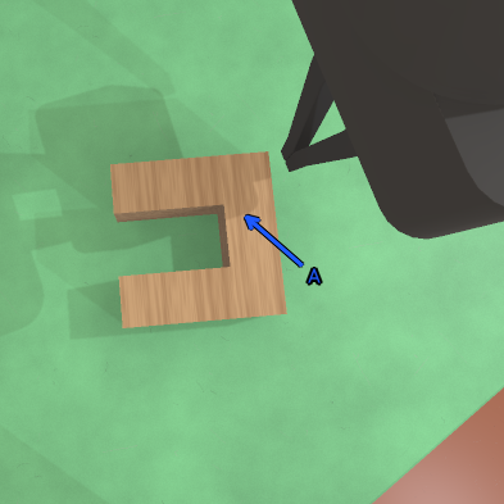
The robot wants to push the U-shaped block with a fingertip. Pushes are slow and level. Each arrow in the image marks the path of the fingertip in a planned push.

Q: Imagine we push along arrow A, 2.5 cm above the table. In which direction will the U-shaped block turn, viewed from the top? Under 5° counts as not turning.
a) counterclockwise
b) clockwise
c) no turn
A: a
